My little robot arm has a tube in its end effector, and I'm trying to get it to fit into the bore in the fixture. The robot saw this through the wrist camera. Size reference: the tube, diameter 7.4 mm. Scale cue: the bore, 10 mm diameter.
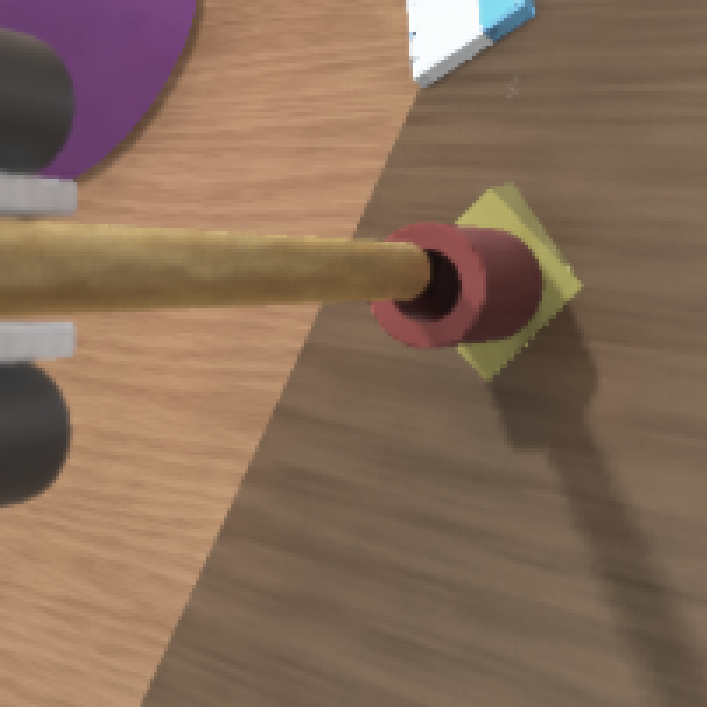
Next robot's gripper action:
Shift the tube 2.0 mm down in the image and 1.4 mm closer to the camera. Then slide it straight in.
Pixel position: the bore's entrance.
[425, 285]
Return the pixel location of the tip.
[403, 270]
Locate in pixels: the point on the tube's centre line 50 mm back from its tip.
[255, 269]
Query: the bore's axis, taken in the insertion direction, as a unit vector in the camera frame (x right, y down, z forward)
[0.25, 0.02, 0.97]
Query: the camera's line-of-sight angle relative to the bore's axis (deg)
19°
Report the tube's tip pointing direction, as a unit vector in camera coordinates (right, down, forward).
[0.22, 0.02, 0.97]
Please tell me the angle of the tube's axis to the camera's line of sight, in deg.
18°
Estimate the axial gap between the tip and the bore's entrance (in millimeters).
4.7 mm
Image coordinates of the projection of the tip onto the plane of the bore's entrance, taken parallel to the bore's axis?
[415, 270]
